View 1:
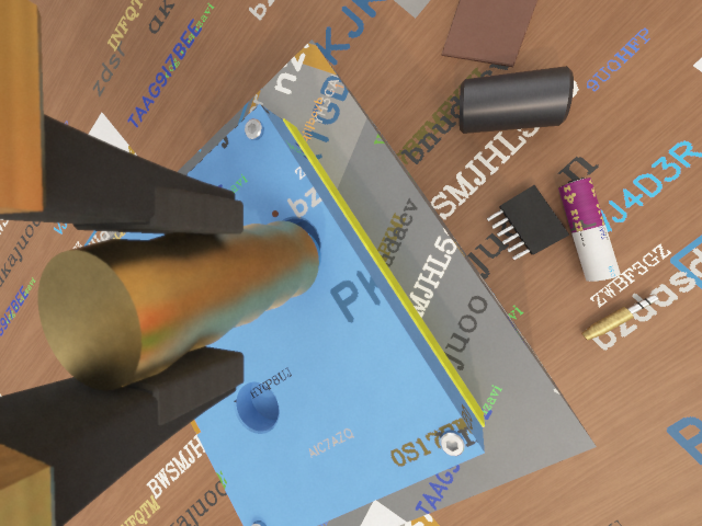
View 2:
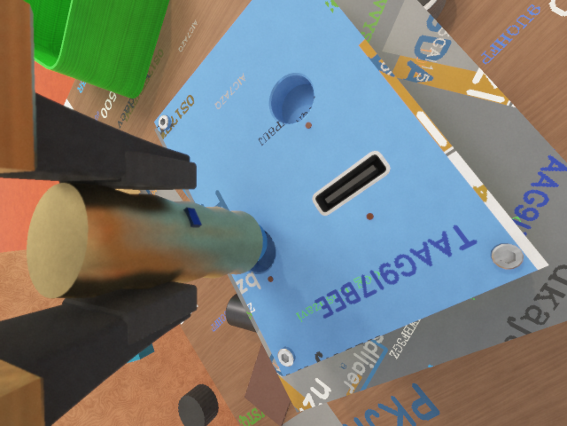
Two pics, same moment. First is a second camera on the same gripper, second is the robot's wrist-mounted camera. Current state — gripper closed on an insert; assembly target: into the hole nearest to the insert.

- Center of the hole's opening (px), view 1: [294, 244]
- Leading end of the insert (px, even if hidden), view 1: [298, 255]
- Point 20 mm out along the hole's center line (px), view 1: [253, 243]
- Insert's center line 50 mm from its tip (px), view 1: [140, 305]
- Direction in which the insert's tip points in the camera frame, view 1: [0.33, -0.17, 0.93]
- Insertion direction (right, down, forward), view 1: [0.32, -0.04, 0.95]
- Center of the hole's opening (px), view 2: [255, 250]
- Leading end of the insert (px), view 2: [249, 242]
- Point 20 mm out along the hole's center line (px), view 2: [216, 261]
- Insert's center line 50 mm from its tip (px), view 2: [102, 240]
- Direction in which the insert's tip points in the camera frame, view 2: [0.45, 0.10, 0.89]
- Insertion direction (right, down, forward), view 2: [0.46, -0.03, 0.89]
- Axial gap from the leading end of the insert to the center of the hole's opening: 1.0 mm
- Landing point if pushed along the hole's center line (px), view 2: [251, 242]
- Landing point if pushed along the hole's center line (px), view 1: [299, 255]
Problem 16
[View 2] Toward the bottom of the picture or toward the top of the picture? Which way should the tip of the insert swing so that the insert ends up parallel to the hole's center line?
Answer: Up
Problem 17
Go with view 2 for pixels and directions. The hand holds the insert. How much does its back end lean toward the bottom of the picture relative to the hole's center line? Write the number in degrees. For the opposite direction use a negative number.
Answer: -7
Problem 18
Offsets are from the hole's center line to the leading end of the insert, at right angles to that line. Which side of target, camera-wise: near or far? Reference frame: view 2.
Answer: Far.
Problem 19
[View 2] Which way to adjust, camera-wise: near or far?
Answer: Near.
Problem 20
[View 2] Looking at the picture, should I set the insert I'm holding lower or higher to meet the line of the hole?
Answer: lower
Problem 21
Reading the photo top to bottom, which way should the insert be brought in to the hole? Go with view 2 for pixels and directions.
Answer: Toward the bottom
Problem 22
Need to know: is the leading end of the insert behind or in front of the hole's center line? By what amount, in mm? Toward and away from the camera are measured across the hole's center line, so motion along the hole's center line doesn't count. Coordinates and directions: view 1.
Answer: In front, 1.7 mm
